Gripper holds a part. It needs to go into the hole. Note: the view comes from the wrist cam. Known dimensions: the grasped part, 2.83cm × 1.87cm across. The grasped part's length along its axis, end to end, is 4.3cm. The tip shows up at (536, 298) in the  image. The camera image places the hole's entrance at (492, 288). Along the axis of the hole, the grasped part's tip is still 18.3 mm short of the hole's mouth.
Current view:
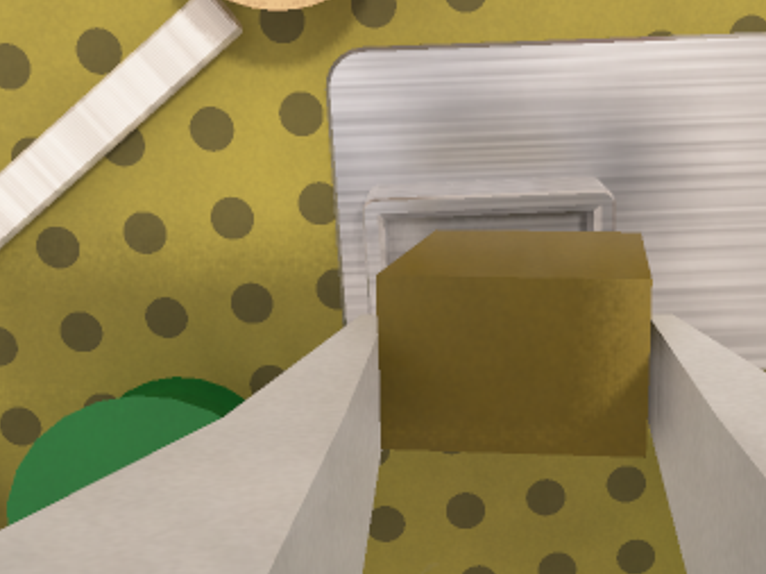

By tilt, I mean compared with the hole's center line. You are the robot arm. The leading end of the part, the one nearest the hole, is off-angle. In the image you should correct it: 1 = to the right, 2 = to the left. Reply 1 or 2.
2
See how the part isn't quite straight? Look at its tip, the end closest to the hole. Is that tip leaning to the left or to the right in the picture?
Right
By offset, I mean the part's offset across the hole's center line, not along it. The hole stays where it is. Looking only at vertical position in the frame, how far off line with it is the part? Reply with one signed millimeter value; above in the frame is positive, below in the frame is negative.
+3 mm
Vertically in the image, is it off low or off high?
High
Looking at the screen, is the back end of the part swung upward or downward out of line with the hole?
upward
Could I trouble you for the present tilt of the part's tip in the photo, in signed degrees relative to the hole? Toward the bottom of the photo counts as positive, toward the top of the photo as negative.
+4°
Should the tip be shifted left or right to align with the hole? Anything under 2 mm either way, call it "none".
Left
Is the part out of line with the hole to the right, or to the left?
right
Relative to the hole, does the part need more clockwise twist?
No.
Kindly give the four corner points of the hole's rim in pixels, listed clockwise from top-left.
(383, 219), (594, 211), (595, 353), (392, 362)
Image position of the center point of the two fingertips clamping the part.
(516, 354)
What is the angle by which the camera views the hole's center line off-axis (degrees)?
13°
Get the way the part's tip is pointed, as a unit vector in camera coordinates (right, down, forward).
[0.10, -0.23, 0.97]
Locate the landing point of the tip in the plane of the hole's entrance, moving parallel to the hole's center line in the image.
(527, 270)
